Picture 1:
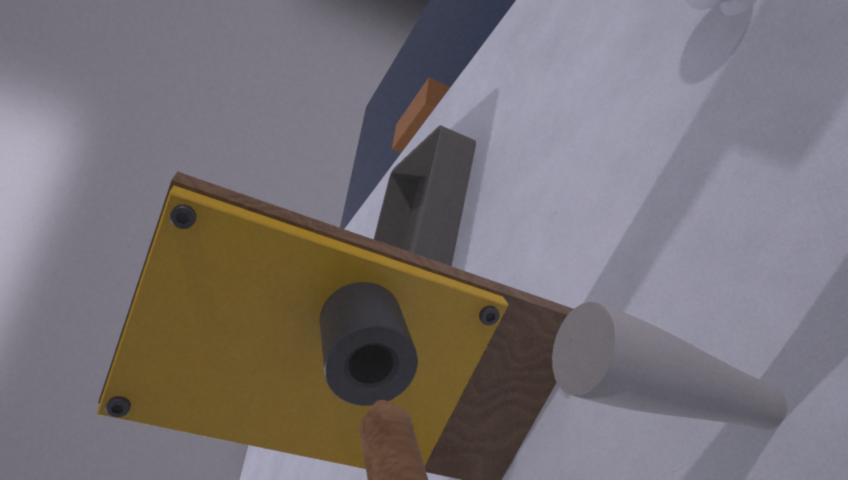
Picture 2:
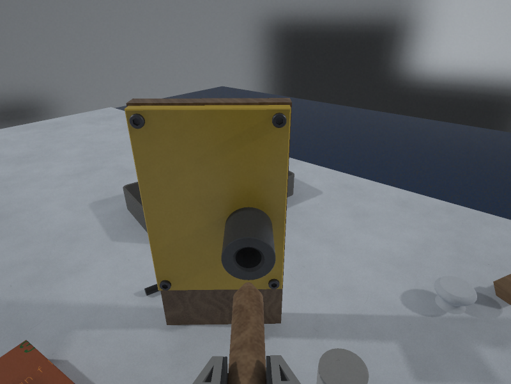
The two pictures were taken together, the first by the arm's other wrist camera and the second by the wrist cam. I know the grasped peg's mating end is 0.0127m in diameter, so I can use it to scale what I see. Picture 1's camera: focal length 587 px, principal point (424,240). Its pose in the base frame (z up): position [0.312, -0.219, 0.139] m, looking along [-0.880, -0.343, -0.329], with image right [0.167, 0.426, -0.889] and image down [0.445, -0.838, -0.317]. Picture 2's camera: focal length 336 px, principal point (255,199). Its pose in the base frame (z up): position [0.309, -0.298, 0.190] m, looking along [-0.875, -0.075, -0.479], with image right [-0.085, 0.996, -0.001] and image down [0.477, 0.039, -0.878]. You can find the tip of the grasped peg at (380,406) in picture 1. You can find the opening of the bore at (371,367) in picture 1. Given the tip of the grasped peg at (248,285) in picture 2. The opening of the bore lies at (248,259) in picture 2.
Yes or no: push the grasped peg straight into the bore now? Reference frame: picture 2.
Yes. It's lined up and straight, so guide it straight in.
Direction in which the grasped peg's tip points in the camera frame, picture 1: [-0.21, -0.36, 0.91]
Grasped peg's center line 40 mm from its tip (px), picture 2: (247,369)
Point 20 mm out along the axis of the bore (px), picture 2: (248,288)
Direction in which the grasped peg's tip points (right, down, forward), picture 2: [-0.01, -0.48, 0.88]
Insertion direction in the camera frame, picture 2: [-0.02, -0.48, 0.88]
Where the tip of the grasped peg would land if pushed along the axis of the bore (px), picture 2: (248,259)
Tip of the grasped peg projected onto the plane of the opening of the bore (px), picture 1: (371,367)

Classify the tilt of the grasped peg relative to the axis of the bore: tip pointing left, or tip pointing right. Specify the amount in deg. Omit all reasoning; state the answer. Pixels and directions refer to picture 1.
0.0°
